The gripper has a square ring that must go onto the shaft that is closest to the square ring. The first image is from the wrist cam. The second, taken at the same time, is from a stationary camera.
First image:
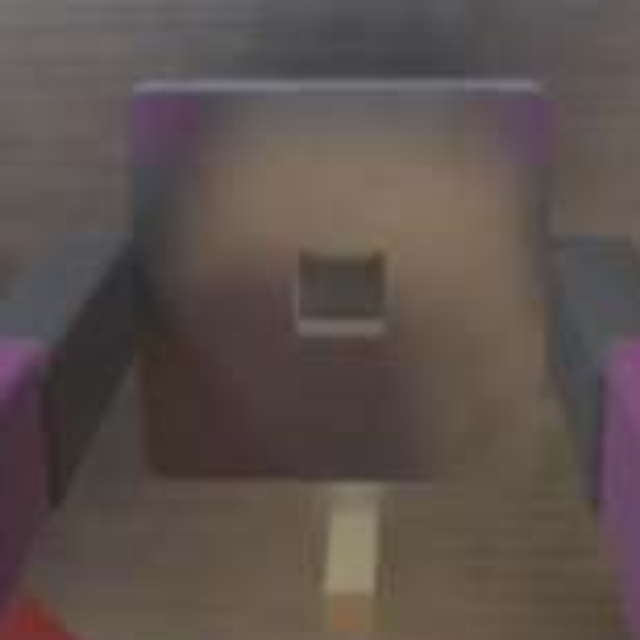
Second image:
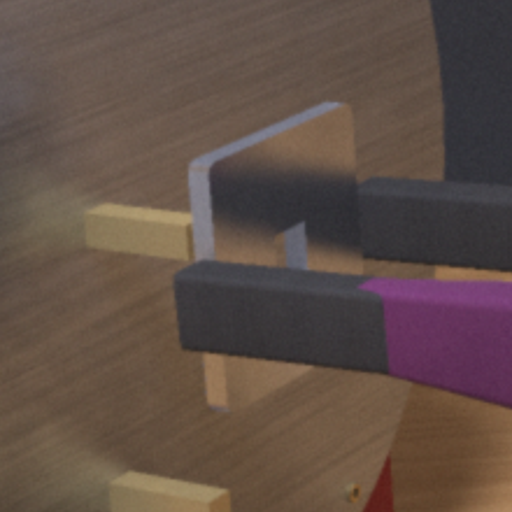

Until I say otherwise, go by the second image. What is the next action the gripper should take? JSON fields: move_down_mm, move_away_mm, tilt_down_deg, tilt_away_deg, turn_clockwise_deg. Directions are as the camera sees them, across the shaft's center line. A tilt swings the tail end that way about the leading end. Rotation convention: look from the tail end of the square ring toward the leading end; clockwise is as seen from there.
{"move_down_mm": -0.8, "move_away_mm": -0.3, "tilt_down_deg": 0, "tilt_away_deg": 0, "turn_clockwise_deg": 0}
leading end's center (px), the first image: [341, 280]
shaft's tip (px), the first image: [345, 232]
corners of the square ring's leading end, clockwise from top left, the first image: [131, 82], [549, 80], [536, 463], [152, 462]
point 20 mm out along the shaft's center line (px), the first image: [339, 288]
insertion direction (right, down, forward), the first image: [0.00, -0.32, 0.95]
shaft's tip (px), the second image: [197, 238]
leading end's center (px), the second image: [270, 252]
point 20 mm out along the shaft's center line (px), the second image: [295, 250]
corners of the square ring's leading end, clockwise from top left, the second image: [185, 162], [330, 99], [347, 333], [207, 413]
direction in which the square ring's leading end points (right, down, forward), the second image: [-0.82, -0.07, 0.57]
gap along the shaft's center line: 14.9 mm
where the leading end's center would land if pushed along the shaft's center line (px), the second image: [198, 242]
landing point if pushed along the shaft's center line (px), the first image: [345, 239]
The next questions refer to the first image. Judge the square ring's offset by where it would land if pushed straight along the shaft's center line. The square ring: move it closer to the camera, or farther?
Closer
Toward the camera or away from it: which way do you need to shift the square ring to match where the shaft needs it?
Toward
